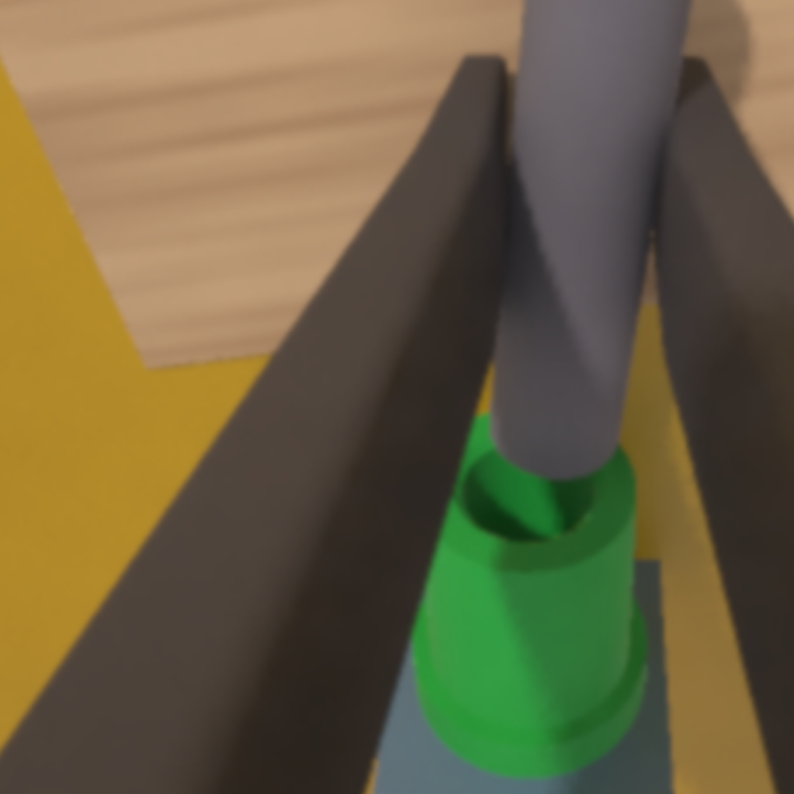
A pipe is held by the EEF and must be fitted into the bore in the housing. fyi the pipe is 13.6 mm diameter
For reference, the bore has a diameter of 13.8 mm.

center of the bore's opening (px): (527, 482)
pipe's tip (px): (553, 427)
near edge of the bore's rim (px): (527, 536)
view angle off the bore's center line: 43 degrees
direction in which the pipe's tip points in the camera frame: [-0.07, 0.84, 0.54]
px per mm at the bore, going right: 9.7
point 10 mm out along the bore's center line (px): (526, 410)
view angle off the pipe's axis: 43 degrees
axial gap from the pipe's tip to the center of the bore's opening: 4.3 mm
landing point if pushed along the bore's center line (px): (553, 457)
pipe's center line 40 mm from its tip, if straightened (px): (554, 87)

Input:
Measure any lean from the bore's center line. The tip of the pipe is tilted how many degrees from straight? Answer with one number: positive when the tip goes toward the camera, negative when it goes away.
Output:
-3°

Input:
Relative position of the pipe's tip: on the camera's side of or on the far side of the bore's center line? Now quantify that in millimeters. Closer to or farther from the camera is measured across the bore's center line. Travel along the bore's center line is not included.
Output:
far side, 3.6 mm

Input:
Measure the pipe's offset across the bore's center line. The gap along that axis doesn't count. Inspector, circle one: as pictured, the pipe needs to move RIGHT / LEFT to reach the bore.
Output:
Left
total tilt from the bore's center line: 6 degrees
